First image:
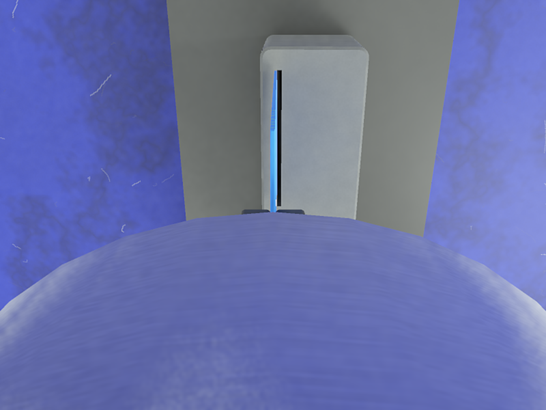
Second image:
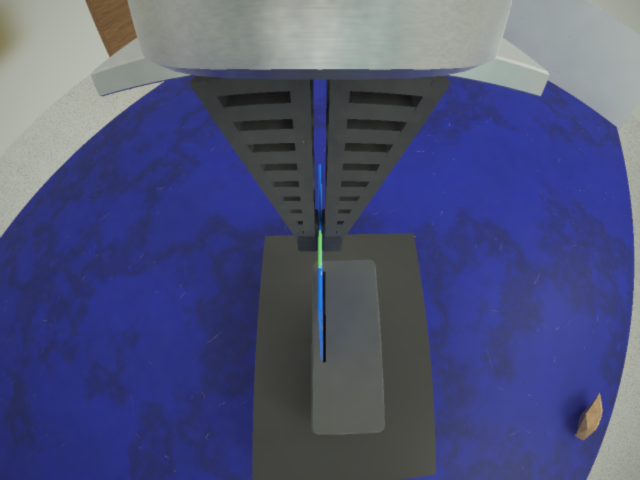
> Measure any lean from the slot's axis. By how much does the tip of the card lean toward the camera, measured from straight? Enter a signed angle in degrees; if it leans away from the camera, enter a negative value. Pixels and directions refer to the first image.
-2°
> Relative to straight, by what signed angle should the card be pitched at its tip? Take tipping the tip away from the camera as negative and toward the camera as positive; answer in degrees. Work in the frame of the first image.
+2°
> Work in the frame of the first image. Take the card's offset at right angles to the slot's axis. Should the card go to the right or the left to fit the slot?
It should go to the right.
